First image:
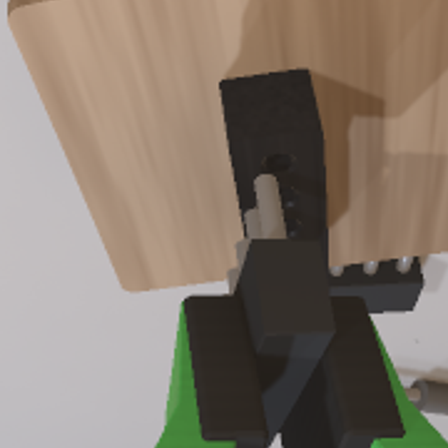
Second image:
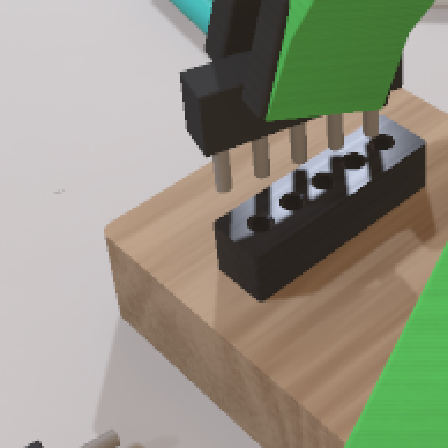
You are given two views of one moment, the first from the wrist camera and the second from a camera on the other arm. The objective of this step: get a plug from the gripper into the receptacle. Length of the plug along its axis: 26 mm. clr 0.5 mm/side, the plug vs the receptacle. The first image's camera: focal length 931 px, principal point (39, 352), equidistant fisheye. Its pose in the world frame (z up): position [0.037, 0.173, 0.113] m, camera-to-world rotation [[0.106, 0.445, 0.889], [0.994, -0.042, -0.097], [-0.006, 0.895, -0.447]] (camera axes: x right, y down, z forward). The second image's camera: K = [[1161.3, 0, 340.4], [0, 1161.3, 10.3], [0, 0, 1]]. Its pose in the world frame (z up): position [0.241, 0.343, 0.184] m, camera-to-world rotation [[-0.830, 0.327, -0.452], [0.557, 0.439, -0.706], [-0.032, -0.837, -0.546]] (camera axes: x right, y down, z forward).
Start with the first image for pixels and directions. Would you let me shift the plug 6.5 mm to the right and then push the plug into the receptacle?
No. Roll the plug 15 degrees anticlockwise, as seen from its rear end. Then make that move, and guide it straight in.
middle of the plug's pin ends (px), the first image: (245, 244)
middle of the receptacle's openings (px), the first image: (285, 228)
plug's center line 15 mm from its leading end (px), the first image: (257, 332)
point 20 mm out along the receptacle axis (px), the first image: (303, 346)
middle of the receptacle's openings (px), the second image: (323, 180)
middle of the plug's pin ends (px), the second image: (299, 159)
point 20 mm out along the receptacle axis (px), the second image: (319, 97)
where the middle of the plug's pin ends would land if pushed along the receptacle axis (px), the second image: (300, 166)
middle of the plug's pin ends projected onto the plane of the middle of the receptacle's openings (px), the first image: (244, 235)

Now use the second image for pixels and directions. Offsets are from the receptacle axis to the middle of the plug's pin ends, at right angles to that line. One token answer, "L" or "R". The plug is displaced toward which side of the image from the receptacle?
L

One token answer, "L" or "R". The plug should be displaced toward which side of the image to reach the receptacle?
R
